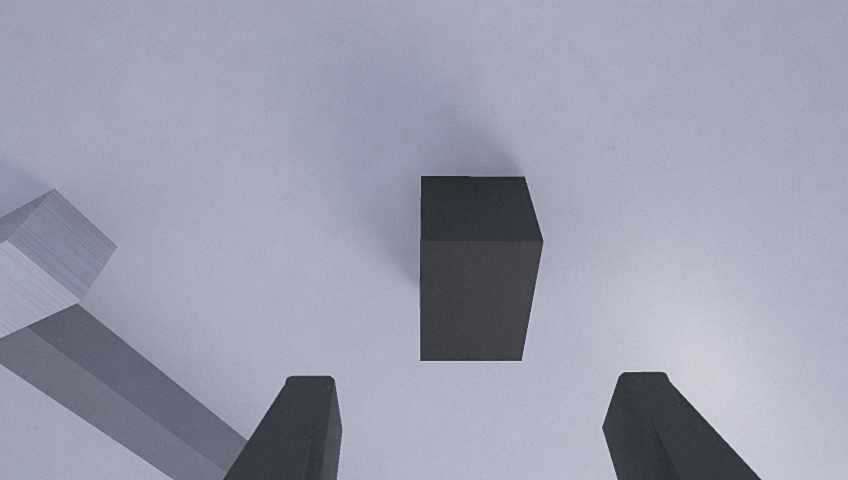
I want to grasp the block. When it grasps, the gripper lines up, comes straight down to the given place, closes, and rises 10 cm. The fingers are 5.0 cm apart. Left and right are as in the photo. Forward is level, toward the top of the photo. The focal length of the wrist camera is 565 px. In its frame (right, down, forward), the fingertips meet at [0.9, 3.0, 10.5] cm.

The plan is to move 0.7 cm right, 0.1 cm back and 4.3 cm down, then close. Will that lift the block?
Yes.
